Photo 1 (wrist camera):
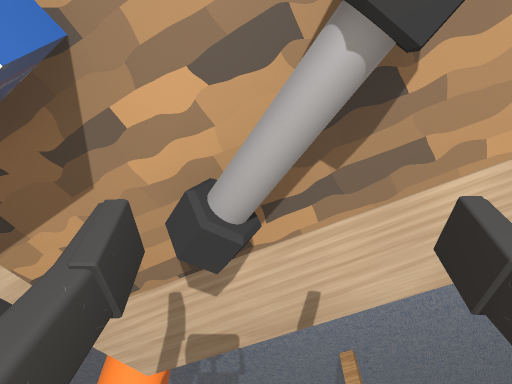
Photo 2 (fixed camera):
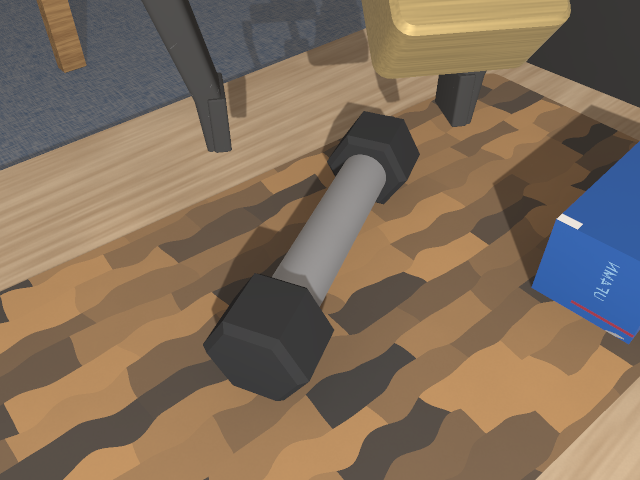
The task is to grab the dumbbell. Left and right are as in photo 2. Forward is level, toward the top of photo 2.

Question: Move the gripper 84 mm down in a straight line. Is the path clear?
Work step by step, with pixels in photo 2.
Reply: Path of the gripper's tip: (339, 125) to (335, 270)
Height above the table: 78 mm to -7 mm
After 78 mm, a finger hits the table at (235, 290).
Answer: No.
